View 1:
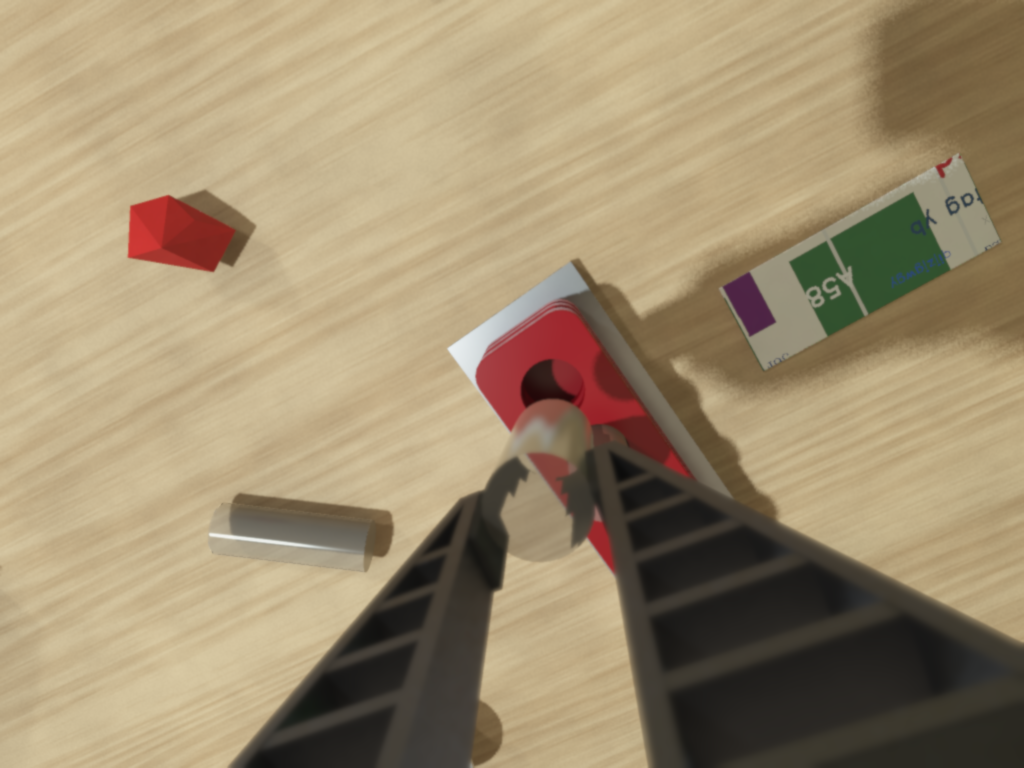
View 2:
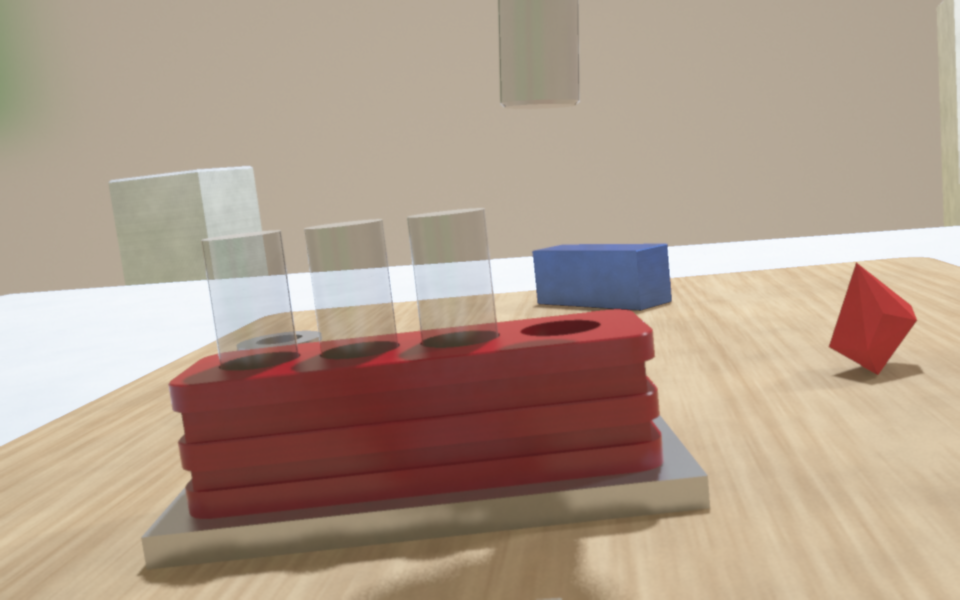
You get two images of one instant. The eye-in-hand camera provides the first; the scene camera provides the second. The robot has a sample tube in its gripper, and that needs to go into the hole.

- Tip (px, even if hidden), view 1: (552, 437)
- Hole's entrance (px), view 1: (552, 390)
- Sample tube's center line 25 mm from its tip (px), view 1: (547, 461)
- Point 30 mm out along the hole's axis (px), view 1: (552, 413)
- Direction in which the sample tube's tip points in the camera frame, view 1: [0.10, -0.14, 0.99]
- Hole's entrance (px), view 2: (560, 327)
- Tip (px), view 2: (539, 106)
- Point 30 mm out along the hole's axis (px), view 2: (549, 211)
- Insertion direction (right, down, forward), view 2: [0.11, 0.98, 0.15]
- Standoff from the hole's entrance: 56 mm
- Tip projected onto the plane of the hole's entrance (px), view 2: (561, 327)
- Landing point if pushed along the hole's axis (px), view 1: (552, 390)
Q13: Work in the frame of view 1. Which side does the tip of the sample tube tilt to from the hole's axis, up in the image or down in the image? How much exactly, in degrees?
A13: 4 deg down
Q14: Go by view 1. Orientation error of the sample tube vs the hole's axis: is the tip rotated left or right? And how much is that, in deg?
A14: 3 deg right
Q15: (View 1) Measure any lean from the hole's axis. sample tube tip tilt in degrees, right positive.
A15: 3
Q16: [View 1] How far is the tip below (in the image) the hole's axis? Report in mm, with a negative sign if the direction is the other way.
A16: 0
